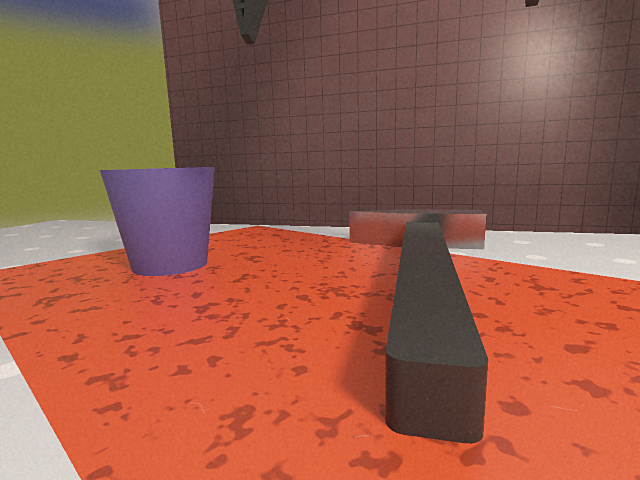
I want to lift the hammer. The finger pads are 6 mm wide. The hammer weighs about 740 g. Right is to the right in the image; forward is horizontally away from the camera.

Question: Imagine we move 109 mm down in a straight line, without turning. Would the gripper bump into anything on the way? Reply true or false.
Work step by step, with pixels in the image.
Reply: Path of the gripper's tip: (374, 21) to (374, 290)
Height above the table: 128 mm to 19 mm
Nothing is in the way.
Answer: false
